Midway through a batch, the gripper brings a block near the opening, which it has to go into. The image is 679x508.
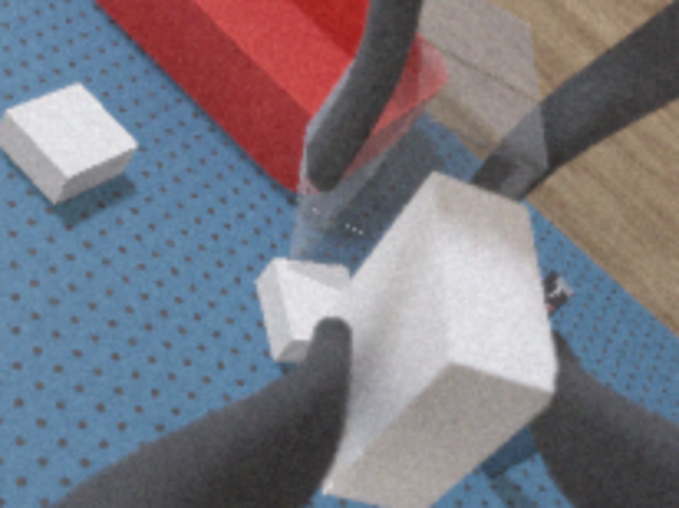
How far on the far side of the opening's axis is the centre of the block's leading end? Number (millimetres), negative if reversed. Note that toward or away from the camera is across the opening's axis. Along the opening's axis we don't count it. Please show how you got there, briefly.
Leading end at (420, 263), opening at (409, 222)
Gap along the axis ≈ 17.6 mm
Pushed straight in, it lands at (420, 196)
Its miss has a component of 25.9 px closer to the camera
Scale that way ≈ 3.81 px/mm
Offset = 25.9 / 3.81 = 6.8 mm
So: -6.8
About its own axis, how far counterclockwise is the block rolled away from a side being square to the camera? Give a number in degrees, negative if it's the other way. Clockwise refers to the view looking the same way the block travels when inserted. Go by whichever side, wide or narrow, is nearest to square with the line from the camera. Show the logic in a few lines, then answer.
Across its leading end, its midline runs from (375, 248) to (463, 278)
Square to the camera, that would run from (369, 267) to (471, 259)
So it's rolled about 32° clockwise
So: -32
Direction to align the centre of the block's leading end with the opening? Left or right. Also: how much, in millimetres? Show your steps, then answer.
Leading end at (420, 263), opening at (409, 222)
Gap along the axis ≈ 17.6 mm
Pushed straight in, it lands at (420, 196)
Its miss has a component of 10.6 px right
Scale that way ≈ 5.22 px/mm
Offset = 10.6 / 5.22 = 2.0 mm
So: 2.0 mm left
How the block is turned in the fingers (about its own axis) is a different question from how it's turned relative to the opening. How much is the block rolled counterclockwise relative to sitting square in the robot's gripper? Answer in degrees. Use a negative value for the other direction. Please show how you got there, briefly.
Across its leading end, its midline runs from (375, 248) to (463, 278)
Square in the fingers, that would run from (369, 263) to (470, 264)
So it's rolled about 25° clockwise
So: -25
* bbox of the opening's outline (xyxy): [310, 124, 521, 303]
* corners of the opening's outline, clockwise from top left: (425, 124), (521, 172), (396, 303), (310, 266)
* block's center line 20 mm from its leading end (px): (426, 354)
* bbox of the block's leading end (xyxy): [325, 170, 527, 339]
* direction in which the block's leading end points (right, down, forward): [0.00, -0.76, 0.65]
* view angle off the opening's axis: 44°
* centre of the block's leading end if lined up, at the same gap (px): (408, 289)
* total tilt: 4°
